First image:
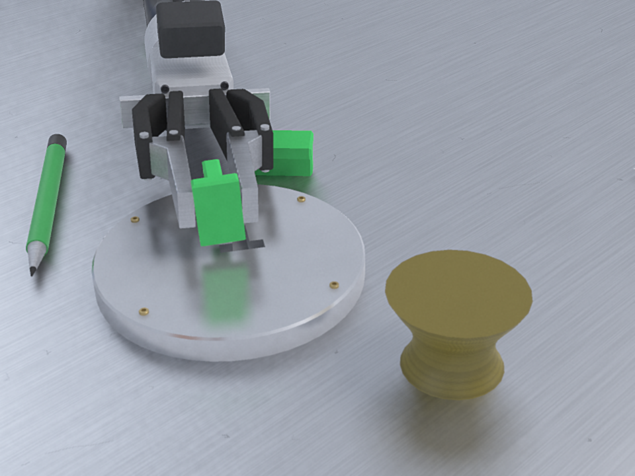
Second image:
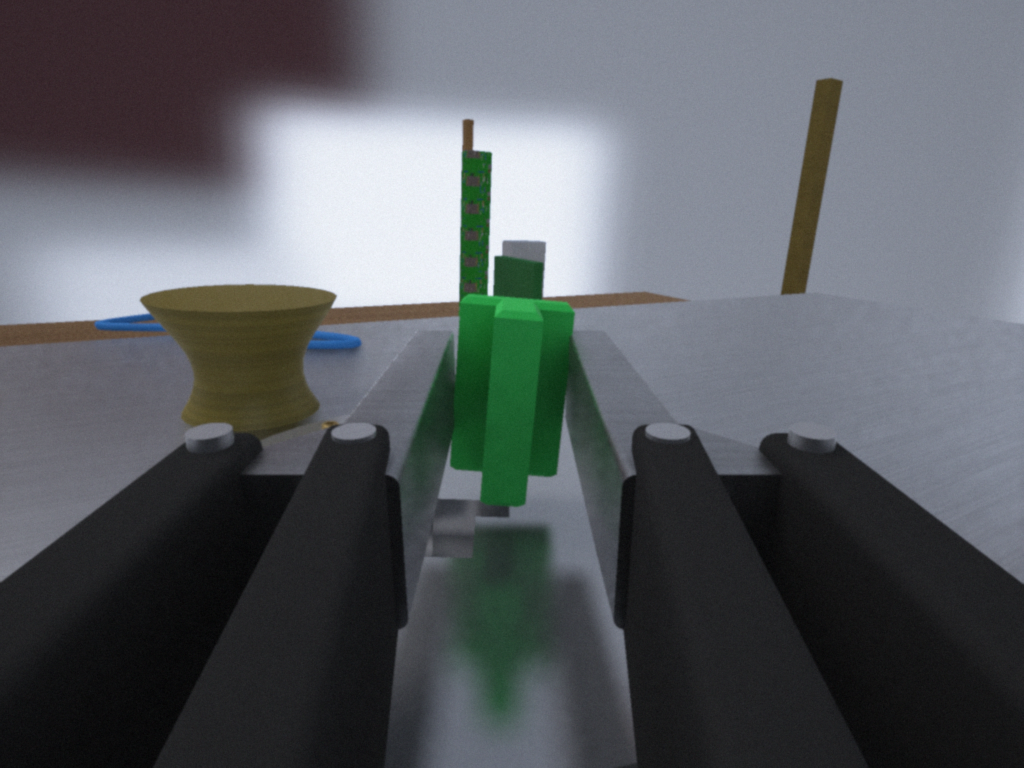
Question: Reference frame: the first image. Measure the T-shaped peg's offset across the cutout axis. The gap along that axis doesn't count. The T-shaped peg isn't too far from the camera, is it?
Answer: No, it isn't.

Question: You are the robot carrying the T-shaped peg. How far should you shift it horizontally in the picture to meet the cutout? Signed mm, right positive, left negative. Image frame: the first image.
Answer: +9.0 mm

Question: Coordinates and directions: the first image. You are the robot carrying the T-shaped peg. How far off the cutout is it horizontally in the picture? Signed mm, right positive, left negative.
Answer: -9.0 mm

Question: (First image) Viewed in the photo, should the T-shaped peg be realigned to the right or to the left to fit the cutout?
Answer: Right

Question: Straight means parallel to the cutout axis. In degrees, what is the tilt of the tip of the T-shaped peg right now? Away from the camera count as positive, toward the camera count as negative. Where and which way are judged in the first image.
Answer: +2°

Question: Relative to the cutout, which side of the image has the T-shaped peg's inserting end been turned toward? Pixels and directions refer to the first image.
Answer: Right
